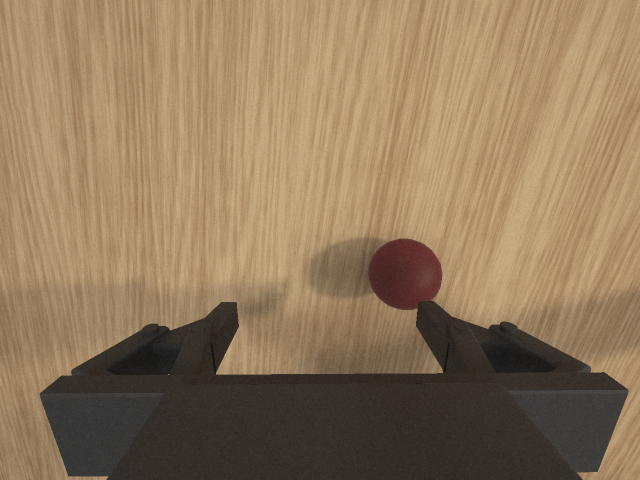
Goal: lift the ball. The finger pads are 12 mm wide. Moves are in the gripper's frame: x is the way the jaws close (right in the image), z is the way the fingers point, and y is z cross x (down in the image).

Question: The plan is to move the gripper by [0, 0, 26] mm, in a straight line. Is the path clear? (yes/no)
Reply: no

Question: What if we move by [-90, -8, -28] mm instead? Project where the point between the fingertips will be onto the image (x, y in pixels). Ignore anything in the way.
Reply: [20, 342]

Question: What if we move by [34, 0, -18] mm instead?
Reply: [431, 343]

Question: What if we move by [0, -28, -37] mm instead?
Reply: [333, 293]

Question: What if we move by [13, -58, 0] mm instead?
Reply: [366, 163]
